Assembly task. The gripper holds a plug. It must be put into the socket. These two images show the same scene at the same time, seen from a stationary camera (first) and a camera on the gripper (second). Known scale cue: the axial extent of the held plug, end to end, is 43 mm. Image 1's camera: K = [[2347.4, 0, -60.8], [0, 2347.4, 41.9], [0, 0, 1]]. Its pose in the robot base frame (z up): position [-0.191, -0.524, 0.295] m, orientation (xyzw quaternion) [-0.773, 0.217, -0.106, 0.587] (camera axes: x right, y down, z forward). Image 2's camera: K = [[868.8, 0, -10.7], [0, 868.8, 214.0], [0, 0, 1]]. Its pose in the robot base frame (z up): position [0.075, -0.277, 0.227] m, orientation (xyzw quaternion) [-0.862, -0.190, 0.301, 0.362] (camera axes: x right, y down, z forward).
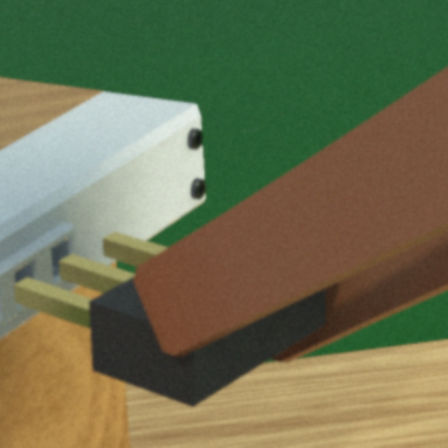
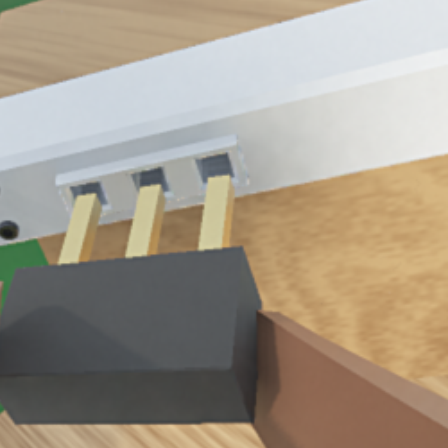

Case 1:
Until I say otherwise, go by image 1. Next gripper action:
Tilt the plug's tail end 6 deg up in the image and 6 deg away from the camera, pivoting on its tip. Shift the plug 4.2 mm down in the image. Then slide it straight in.

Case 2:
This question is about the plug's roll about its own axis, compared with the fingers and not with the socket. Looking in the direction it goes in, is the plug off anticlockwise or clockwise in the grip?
anticlockwise

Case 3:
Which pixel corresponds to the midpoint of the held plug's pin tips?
[66, 266]

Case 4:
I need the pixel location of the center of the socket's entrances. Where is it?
[27, 283]

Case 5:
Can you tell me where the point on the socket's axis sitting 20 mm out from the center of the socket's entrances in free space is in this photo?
[121, 301]

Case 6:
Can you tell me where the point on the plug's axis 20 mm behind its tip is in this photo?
[153, 294]

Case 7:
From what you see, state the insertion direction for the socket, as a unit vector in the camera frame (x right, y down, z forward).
[-0.81, -0.10, 0.58]

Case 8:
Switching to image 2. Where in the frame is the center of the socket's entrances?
[150, 185]

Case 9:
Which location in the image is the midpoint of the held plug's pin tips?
[153, 193]

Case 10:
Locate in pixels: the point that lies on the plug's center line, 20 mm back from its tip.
[136, 278]

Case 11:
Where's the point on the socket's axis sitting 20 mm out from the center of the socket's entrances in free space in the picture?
[148, 258]

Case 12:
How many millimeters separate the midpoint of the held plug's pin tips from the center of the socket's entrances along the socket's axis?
7.7 mm

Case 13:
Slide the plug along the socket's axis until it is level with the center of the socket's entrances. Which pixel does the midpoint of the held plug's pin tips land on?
[153, 167]

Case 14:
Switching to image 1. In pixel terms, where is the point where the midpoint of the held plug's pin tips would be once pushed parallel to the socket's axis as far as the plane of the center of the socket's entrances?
[30, 259]

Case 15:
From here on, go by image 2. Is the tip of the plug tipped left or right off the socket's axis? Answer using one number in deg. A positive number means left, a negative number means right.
-7

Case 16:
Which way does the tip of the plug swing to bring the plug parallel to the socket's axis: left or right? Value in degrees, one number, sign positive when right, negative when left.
-7

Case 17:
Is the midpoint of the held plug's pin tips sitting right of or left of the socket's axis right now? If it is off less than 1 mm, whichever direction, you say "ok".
ok

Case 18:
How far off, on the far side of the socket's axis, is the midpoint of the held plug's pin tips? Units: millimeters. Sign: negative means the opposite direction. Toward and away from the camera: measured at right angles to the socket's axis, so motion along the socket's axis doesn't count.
-4.2

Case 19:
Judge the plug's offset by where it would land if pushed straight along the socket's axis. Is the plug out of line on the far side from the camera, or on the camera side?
On the camera side, 4.2 mm.
